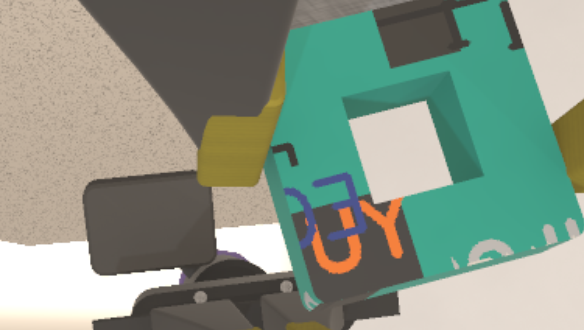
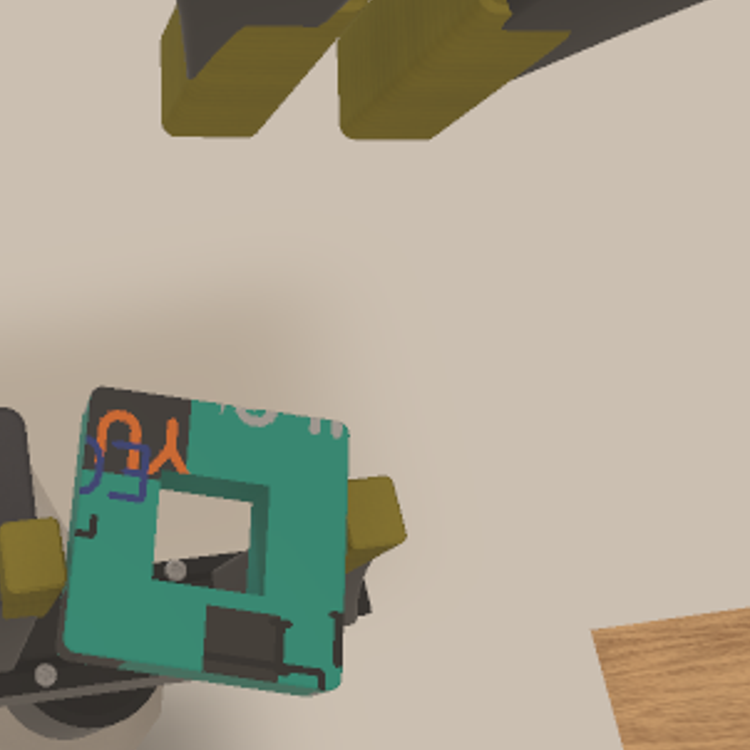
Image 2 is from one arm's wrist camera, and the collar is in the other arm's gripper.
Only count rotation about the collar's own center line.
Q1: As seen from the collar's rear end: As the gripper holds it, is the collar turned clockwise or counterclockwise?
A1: counterclockwise

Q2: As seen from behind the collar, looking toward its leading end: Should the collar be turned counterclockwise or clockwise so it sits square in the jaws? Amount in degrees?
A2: clockwise, 16 degrees

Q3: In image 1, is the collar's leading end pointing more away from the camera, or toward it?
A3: away
